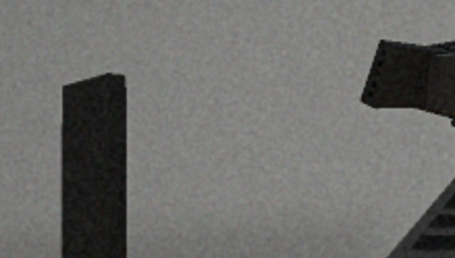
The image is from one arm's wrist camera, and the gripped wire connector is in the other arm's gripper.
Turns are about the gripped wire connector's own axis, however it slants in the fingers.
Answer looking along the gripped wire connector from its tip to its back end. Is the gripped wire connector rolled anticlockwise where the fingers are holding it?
No
